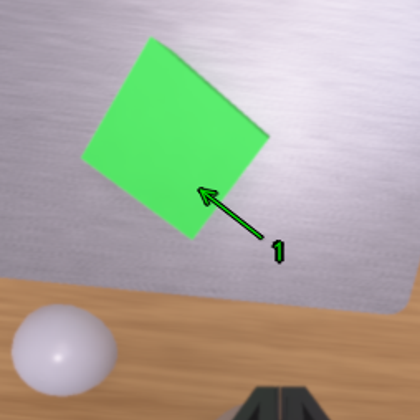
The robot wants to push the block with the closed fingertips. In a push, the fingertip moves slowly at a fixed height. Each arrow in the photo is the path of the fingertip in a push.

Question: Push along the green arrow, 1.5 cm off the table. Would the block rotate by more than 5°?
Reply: Yes.
